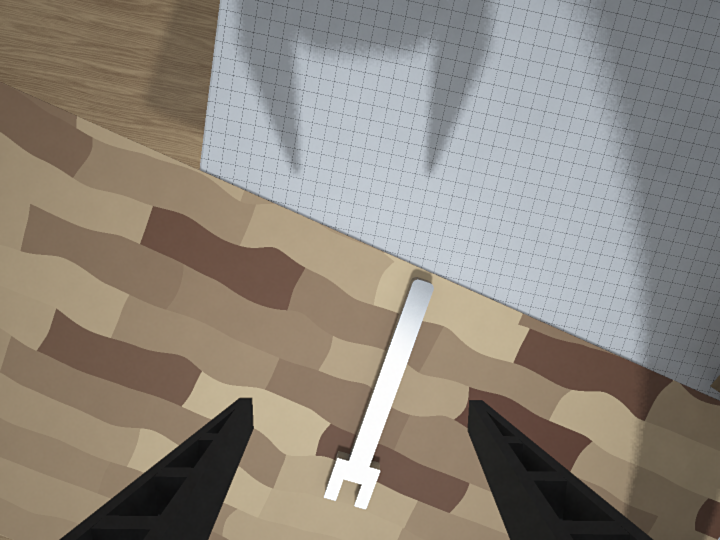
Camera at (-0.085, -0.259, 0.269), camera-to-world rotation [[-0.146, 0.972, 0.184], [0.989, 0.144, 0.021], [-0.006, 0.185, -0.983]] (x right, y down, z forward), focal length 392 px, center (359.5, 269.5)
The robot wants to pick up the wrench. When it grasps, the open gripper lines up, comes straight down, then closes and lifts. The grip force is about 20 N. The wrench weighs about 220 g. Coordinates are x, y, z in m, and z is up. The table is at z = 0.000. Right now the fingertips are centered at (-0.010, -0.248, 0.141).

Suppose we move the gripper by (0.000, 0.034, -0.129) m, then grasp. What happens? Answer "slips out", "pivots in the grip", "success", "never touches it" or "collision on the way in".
never touches it
